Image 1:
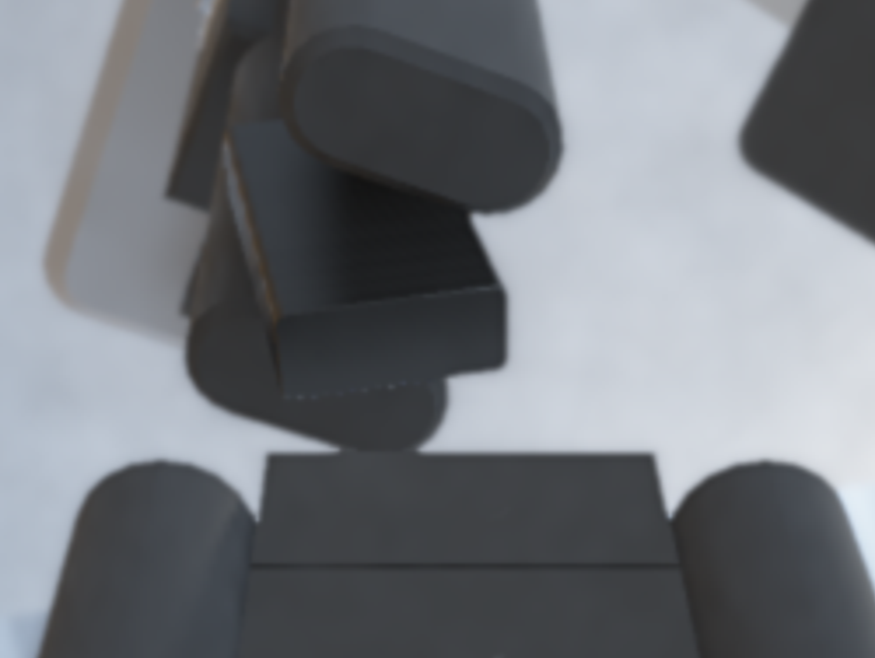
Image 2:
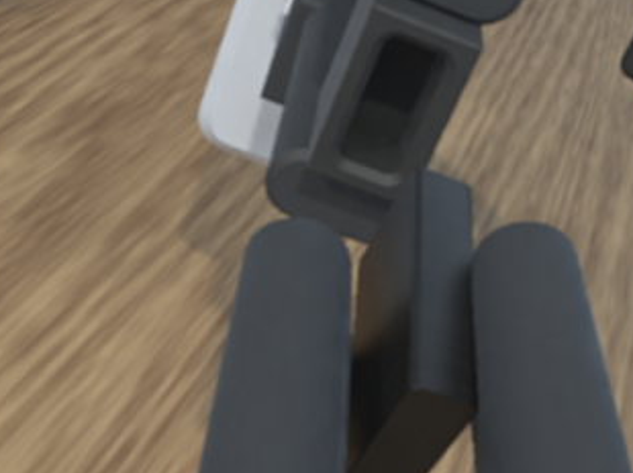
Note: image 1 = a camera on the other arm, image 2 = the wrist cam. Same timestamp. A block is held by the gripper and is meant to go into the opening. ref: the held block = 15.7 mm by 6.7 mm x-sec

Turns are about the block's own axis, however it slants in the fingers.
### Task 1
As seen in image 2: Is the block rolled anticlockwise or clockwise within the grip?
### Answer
clockwise

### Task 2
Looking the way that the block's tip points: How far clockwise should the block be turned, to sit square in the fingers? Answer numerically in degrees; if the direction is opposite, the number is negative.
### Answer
-23

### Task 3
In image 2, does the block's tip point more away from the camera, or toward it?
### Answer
away

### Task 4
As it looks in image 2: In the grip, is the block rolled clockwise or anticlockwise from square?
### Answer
clockwise
